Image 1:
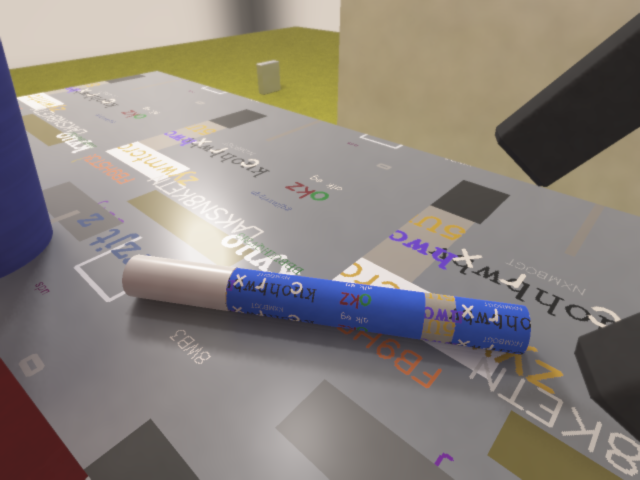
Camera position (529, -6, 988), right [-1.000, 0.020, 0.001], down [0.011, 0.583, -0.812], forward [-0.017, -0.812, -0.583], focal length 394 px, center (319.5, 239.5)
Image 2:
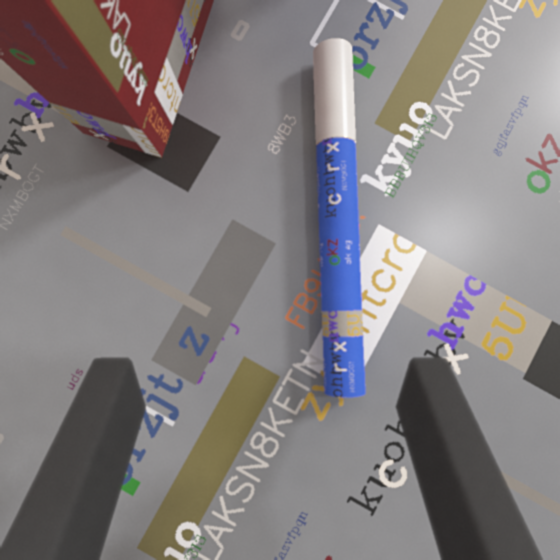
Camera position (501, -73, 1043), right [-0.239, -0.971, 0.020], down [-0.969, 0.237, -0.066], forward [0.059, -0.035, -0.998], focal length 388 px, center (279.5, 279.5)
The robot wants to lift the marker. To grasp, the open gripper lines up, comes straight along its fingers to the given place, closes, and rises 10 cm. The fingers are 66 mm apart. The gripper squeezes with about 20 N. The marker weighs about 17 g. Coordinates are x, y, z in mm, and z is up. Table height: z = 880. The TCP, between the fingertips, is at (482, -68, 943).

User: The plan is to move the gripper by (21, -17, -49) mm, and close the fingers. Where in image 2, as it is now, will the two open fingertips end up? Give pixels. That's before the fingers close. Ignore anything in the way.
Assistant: (216, 289) and (387, 290)

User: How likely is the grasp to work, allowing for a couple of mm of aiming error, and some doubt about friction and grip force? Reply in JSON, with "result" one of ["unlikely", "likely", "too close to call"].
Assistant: {"result": "too close to call"}

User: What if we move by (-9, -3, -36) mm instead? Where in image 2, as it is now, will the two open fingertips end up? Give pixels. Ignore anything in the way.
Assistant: (189, 383) and (381, 383)

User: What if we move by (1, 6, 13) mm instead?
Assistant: (93, 395) and (393, 394)

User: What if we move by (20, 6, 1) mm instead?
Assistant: (100, 308) and (359, 308)

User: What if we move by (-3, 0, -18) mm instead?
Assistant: (162, 378) and (381, 378)

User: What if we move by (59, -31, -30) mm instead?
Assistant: (223, 171) and (414, 172)

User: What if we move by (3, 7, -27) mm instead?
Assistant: (146, 359) and (350, 358)
